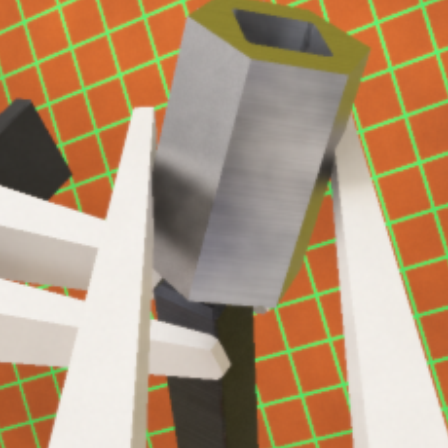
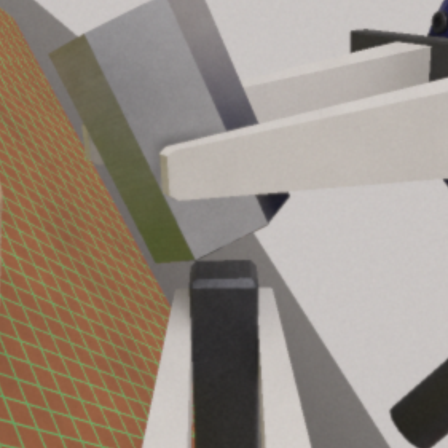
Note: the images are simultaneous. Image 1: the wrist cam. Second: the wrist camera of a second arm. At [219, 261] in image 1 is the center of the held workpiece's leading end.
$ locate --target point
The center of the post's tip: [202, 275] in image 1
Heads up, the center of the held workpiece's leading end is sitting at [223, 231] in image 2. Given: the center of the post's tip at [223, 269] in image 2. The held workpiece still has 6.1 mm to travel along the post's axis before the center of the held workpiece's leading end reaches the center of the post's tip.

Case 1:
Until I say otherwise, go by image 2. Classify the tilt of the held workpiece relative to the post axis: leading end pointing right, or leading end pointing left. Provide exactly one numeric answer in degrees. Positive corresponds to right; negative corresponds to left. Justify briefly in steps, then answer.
Leading end at [223, 231]
30 mm back along its center line: [150, 76]
If it were straight, that would be at [220, 60]
The difference has a component of 71.4 px left
At about 5.81 px/mm, that's 71.4 / 5.81 = 12.3 mm
Its tail end leans asin(12.3 / 30) = 24° that way, so its leading end points right
So: 24

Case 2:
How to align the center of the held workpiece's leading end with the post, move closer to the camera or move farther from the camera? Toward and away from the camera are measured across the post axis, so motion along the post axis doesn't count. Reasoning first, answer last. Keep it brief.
Image 2: leading end at [223, 231], post at [223, 269]
Image 1: leading end at [219, 261], post at [202, 275]
Let g be the gap along the axis, d the offset away from image 2's camera, and s the offset to the right in image 2
s ≈ 0.1 mm
In image 2 it looks 7.0 mm out along the axis: 0.94 g + 0.34 d = 7.0
In image 1 it looks 3.0 mm across the axis (right is positive): 0.81 d - 0.59 s = 3.0
Solving: g = 6.1 mm, d = 3.8 mm
So: Closer

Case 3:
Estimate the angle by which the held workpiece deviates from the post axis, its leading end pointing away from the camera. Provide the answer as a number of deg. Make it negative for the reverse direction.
-4

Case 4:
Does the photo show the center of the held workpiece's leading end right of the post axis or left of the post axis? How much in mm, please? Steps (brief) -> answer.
Leading end at [223, 231], post at [223, 269]
Gap along the axis ≈ 6.1 mm
Pushed straight on, it lands at [224, 262]
Its miss has a component of 0.5 px right
Scale that way ≈ 5.31 px/mm
Offset = 0.5 / 5.31 = 0.1 mm
So: 0.1 mm right
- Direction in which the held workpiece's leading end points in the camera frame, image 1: [-0.26, 0.83, 0.50]
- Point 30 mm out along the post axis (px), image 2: [220, 102]
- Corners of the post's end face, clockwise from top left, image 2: [195, 260], [251, 259], [252, 278], [194, 279]
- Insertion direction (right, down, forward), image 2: [0.00, 0.88, 0.47]
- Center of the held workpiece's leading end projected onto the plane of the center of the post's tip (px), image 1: [221, 284]

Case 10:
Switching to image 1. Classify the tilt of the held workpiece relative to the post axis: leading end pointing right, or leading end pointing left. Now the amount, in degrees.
17° left
